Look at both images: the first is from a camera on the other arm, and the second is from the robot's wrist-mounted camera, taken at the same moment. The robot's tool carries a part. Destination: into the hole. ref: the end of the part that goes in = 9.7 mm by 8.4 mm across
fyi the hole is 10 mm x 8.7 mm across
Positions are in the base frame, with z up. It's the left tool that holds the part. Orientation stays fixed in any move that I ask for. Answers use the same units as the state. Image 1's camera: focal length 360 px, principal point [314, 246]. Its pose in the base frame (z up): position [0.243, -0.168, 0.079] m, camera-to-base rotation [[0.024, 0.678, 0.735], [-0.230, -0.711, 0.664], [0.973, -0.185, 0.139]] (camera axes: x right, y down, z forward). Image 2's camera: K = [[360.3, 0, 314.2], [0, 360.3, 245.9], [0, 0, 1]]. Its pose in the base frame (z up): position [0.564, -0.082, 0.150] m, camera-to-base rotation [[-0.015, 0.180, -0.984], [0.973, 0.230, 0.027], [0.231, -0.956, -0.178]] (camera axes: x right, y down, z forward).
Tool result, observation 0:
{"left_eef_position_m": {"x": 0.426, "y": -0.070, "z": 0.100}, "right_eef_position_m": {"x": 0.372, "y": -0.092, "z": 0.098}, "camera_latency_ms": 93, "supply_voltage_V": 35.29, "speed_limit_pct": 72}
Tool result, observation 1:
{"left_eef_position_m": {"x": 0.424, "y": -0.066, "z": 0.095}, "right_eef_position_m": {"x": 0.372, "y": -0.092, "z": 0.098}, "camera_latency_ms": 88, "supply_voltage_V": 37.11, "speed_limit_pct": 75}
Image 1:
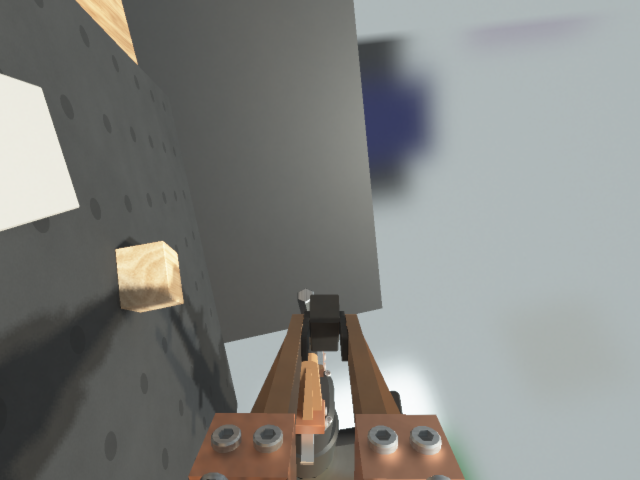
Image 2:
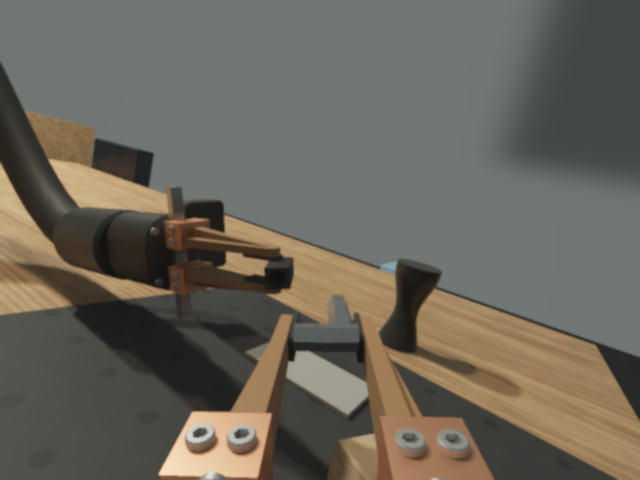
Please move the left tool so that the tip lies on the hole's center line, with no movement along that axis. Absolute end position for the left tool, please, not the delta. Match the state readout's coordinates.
{"x": 0.424, "y": -0.097, "z": 0.097}
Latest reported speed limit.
75%
